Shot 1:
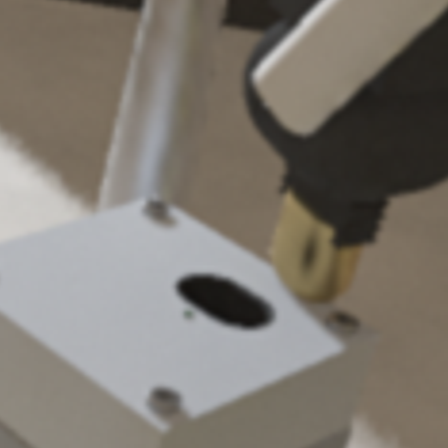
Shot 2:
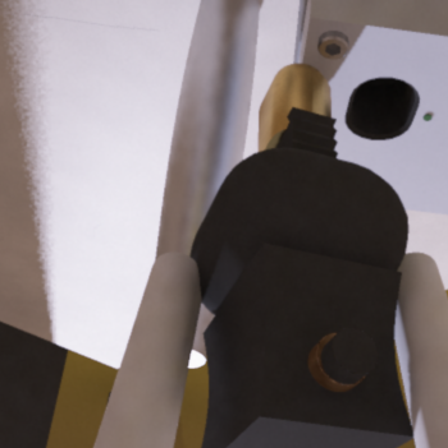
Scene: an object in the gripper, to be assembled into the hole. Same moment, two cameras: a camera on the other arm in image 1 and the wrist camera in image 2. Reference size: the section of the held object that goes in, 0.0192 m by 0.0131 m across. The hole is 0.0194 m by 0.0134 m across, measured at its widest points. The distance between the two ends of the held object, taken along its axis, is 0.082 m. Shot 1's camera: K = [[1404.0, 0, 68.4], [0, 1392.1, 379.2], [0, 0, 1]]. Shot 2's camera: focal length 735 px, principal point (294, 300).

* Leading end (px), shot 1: (306, 281)
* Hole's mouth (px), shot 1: (225, 300)
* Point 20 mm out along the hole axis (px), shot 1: (247, 210)
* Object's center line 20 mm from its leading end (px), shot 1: (331, 197)
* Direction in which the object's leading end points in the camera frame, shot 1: [-0.13, 0.76, 0.64]
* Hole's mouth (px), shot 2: (381, 110)
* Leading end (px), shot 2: (294, 89)
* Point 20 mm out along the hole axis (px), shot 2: (378, 185)
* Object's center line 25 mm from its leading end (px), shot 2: (294, 182)
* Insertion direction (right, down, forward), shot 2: [0.08, -0.90, 0.43]
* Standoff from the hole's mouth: 1 mm
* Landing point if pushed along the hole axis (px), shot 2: (294, 86)
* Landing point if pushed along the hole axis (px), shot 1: (305, 284)

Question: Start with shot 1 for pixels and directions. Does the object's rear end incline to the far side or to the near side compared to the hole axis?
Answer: Near side

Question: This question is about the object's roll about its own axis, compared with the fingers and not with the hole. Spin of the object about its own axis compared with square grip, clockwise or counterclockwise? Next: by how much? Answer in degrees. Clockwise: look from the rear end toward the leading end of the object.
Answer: 21.8 deg clockwise

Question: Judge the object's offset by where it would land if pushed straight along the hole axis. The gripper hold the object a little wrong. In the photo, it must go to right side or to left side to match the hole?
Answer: Left side

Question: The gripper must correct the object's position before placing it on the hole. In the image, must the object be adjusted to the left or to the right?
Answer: To the left

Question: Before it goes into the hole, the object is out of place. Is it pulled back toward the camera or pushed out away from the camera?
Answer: Pushed out

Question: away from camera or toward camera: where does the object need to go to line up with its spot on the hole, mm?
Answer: toward camera, 14 mm

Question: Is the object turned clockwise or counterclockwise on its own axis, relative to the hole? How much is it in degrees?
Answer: 15.7 deg clockwise

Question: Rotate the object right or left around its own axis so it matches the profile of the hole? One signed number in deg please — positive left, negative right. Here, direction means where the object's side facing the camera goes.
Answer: -15.7

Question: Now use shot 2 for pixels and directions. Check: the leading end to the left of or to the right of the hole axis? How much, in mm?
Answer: 19 mm left

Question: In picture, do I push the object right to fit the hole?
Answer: Yes

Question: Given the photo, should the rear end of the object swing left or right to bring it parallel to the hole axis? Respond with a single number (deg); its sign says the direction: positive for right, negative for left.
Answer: -4.6
